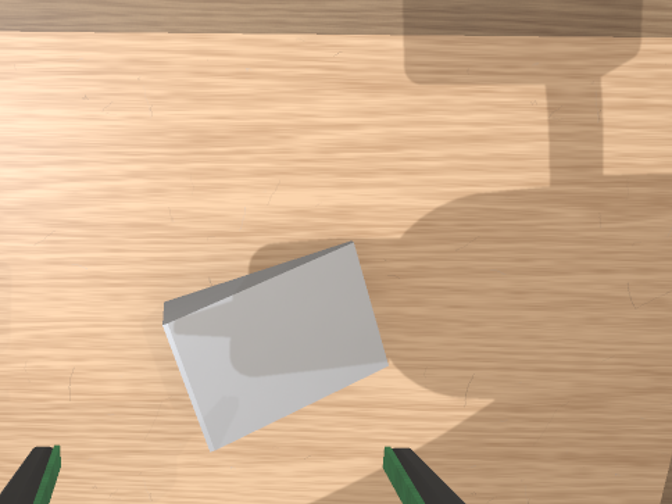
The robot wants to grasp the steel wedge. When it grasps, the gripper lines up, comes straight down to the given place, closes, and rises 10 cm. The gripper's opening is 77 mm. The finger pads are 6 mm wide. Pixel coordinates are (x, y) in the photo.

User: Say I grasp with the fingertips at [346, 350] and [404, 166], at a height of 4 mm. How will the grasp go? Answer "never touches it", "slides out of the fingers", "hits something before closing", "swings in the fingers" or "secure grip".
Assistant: hits something before closing
